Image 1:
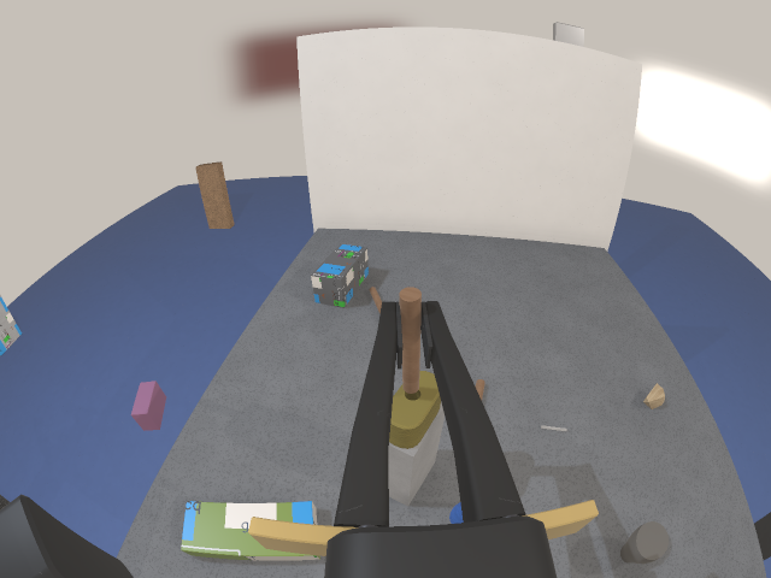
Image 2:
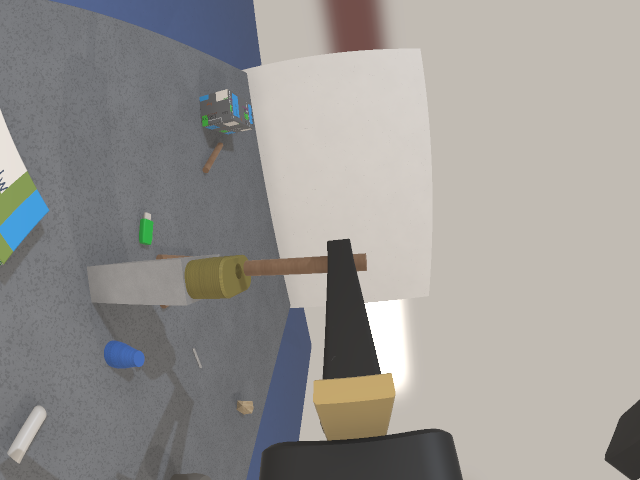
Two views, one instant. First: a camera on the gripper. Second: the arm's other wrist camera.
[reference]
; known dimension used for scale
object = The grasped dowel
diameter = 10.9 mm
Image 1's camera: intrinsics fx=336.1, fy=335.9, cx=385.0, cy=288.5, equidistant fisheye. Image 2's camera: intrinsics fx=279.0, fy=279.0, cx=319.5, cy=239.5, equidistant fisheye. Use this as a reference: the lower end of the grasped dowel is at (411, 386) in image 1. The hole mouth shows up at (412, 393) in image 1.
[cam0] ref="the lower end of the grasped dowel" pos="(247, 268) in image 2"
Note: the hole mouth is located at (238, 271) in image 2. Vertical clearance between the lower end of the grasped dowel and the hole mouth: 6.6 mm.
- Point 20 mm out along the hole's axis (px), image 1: (413, 374)
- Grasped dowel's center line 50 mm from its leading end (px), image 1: (410, 337)
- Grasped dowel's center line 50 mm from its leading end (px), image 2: (316, 264)
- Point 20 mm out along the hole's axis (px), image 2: (265, 269)
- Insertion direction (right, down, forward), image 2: [-0.99, 0.09, 0.12]
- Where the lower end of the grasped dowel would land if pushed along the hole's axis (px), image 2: (238, 268)
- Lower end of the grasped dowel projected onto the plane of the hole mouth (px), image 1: (410, 392)
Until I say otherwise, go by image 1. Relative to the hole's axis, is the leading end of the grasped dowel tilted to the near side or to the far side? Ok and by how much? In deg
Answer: Far side, 6°
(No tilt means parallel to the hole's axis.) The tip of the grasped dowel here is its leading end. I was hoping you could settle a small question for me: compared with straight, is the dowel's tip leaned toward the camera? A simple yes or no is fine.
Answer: No
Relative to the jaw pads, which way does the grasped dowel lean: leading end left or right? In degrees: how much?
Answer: Right, 3°
